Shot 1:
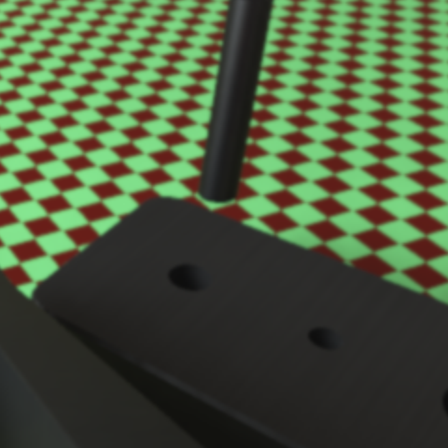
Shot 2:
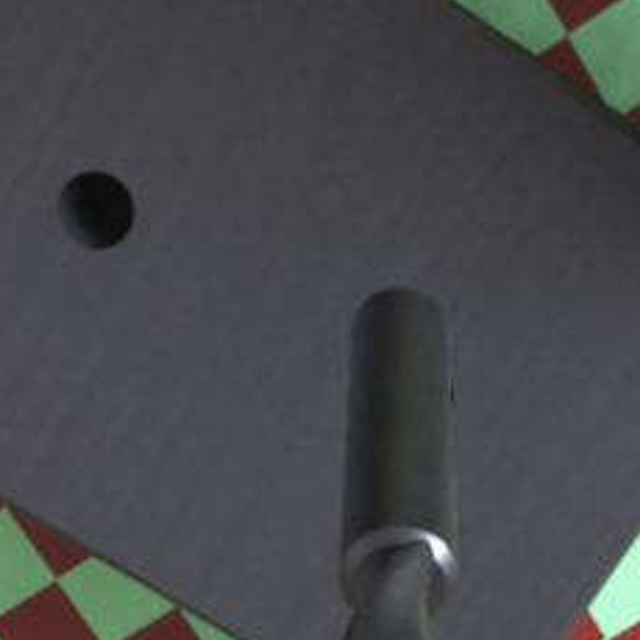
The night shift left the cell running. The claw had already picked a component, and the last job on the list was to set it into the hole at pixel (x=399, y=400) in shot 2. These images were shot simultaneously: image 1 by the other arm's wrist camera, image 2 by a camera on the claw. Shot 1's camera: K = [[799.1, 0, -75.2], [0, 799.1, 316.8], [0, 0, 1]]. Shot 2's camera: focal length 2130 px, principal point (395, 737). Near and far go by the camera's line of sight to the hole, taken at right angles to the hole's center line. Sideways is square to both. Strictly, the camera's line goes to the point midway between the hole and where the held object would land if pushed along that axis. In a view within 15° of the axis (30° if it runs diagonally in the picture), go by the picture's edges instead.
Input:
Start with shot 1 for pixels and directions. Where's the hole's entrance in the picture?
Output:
(190, 277)

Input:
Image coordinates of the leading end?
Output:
(216, 198)

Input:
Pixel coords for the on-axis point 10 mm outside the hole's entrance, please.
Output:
(198, 238)

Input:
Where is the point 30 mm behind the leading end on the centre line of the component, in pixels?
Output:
(248, 18)

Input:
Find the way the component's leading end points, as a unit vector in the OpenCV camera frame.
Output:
[0.01, 0.88, 0.47]

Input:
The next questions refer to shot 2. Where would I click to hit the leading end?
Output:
(399, 329)

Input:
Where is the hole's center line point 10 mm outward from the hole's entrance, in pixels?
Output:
(399, 428)

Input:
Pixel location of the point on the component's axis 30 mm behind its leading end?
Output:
(398, 550)

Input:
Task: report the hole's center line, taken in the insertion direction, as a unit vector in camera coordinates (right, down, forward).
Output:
[0.00, -0.36, 0.93]

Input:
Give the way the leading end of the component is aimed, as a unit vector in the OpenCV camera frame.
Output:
[0.00, -0.58, 0.82]

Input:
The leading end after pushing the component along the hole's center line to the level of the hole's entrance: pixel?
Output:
(399, 267)

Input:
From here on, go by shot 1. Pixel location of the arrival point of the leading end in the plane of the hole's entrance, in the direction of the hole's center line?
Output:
(192, 311)

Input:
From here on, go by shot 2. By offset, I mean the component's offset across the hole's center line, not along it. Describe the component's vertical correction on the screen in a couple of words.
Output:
Move it down

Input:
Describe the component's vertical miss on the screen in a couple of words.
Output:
Too far up

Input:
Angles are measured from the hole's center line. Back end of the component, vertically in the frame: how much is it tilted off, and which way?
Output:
14°, down

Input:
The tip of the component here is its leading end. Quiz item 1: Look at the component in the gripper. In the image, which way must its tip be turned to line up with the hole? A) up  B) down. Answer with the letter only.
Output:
B

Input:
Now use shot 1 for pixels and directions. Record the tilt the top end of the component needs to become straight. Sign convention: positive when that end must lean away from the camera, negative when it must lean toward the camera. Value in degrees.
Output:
-14°

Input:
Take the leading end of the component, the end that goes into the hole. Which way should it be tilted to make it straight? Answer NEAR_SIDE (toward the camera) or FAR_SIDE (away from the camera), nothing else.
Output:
FAR_SIDE
